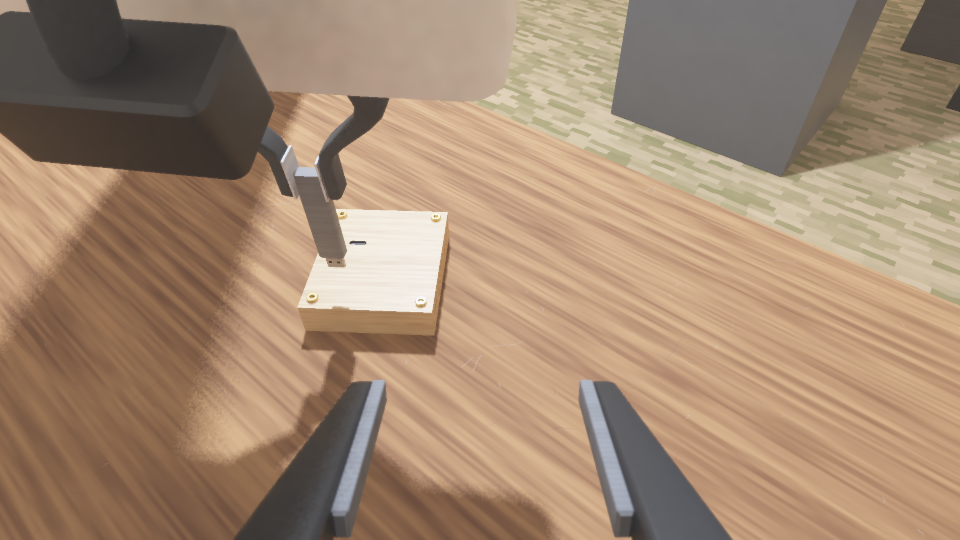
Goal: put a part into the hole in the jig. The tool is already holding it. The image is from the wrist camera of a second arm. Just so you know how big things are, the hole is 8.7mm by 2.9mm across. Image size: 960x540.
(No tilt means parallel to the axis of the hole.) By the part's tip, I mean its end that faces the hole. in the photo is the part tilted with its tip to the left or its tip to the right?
right
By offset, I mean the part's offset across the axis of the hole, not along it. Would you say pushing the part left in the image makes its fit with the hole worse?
Yes
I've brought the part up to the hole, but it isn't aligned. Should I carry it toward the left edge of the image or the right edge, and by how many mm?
The right edge, 12 mm
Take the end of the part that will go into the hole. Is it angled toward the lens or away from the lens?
Toward the lens
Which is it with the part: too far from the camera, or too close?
Too close to the camera, 30 mm.
